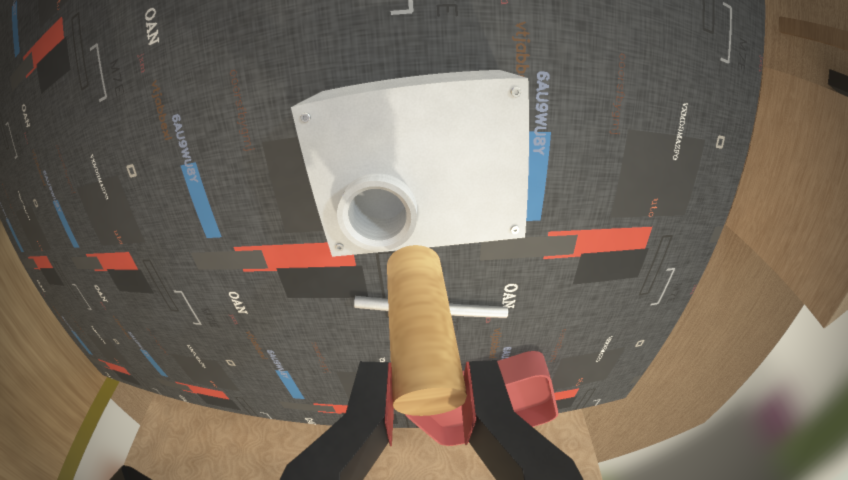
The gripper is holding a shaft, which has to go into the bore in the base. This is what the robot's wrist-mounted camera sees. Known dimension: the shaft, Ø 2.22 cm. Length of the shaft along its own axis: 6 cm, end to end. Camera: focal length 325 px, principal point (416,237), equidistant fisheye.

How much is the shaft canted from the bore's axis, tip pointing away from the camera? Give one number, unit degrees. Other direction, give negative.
-5
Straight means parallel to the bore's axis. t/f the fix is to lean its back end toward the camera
true
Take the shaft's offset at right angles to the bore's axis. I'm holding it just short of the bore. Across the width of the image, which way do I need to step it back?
To the left.
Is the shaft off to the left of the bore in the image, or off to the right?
It's off to the right.
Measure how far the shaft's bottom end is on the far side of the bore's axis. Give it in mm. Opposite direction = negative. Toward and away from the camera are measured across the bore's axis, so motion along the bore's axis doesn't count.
13.4
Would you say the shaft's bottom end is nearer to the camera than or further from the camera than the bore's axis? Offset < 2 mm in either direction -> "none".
Further
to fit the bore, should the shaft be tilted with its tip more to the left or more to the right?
right
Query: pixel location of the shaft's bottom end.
(413,265)
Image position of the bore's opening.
(376,218)
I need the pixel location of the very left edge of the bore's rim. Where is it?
(347,215)
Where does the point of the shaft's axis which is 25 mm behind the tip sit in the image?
(419,312)
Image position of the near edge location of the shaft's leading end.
(417,245)
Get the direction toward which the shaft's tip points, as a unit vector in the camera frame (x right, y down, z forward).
[-0.09, -0.62, 0.78]
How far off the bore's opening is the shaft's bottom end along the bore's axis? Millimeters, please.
12.9 mm
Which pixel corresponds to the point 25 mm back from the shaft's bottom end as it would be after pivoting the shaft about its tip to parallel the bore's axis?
(413,308)
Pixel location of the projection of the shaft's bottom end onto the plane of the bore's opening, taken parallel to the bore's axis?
(413,247)
